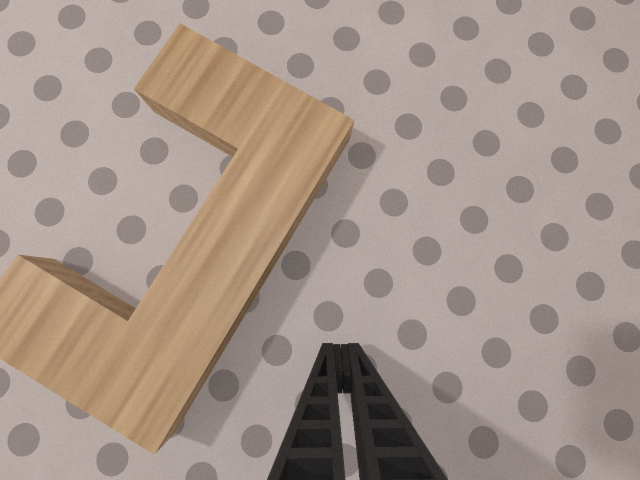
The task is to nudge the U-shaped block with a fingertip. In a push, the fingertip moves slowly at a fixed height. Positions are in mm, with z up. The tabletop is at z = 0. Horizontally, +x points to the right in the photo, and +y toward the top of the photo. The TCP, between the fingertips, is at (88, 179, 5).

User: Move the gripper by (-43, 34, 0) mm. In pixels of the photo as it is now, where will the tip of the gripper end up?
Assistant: (218, 254)

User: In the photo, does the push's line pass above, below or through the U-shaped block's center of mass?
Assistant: Through it

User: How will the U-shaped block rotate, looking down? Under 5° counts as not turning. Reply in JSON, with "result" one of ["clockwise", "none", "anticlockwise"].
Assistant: {"result": "none"}

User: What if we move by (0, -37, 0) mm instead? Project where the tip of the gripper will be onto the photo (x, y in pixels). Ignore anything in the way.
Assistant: (340, 467)

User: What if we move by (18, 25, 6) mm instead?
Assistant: (393, 279)

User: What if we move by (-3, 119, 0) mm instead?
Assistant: (328, 36)

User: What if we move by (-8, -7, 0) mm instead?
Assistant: (315, 372)

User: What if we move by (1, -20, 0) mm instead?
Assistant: (344, 414)

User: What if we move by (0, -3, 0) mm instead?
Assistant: (340, 362)
